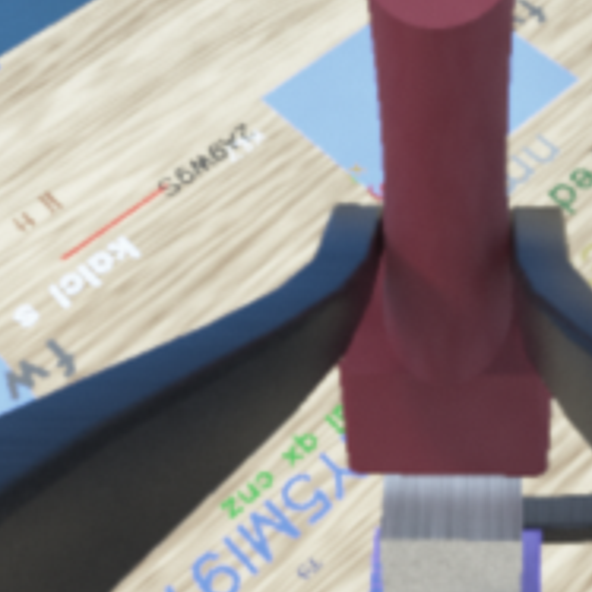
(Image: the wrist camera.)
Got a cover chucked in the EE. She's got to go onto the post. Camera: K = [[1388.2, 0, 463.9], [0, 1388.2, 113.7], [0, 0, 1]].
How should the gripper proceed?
It's lined up and straight, so slide it straight on.
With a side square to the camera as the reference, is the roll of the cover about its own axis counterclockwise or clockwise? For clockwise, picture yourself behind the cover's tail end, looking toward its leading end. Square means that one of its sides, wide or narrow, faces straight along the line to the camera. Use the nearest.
clockwise
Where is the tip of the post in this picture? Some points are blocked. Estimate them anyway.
(452, 480)
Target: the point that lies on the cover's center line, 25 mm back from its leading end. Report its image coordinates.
(447, 234)
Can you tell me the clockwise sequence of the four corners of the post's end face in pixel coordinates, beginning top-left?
(388, 424), (521, 426), (522, 541), (378, 539)
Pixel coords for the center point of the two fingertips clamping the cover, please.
(448, 220)
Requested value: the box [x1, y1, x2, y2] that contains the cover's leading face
[345, 325, 549, 479]
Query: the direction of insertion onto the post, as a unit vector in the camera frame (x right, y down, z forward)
[0.01, 0.78, 0.62]
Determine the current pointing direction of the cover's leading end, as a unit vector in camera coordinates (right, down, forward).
[0.01, 0.78, 0.62]
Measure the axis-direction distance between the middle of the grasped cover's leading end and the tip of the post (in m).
0.015
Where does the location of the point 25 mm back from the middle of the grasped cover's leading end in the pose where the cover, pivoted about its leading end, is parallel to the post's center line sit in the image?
(447, 234)
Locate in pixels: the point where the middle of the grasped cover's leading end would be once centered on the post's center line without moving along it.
(451, 398)
